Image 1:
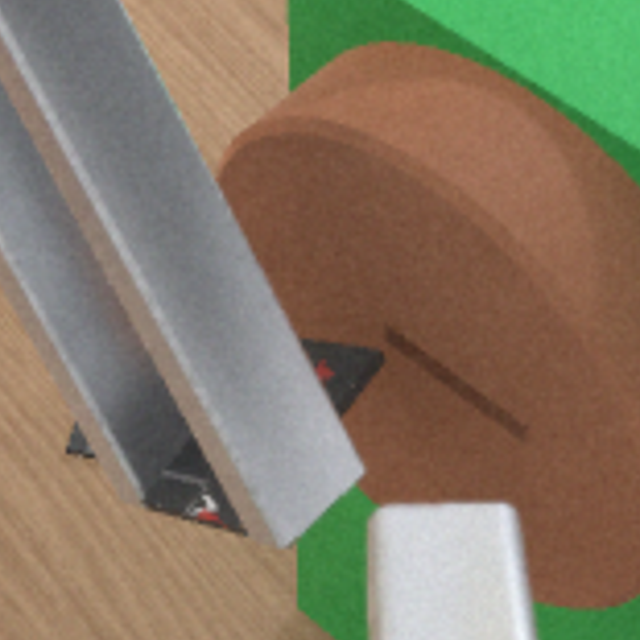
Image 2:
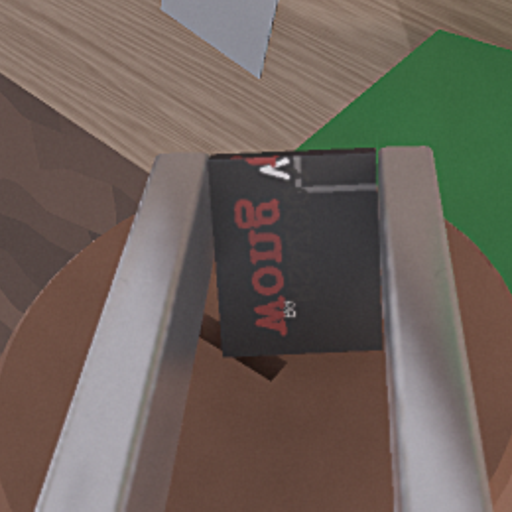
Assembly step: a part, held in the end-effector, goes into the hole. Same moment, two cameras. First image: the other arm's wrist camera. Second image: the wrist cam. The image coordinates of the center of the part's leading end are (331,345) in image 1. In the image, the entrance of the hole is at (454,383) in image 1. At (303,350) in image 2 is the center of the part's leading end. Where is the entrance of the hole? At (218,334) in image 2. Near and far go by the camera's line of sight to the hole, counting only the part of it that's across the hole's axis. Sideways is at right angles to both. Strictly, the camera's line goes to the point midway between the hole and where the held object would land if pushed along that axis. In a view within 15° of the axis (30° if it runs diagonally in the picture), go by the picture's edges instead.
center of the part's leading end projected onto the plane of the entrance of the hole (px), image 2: (305,382)
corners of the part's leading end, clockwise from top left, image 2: (224,348), (382,341), (383,351), (222,358)

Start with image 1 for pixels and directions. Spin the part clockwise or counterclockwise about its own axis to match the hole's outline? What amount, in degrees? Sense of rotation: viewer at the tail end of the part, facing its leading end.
35 deg clockwise

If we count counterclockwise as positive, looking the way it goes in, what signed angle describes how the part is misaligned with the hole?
35°
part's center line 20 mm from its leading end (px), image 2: (296,229)
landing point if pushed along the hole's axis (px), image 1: (362,317)
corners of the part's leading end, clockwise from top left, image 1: (277,333), (380,348), (387,359), (284,343)
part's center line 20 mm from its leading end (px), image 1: (246,451)

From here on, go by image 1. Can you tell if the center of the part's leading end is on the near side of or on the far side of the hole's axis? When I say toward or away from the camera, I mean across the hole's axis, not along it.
far side

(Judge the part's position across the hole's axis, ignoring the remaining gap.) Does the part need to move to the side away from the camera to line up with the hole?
No
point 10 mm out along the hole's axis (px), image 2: (213,287)
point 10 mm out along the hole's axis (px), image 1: (408,427)
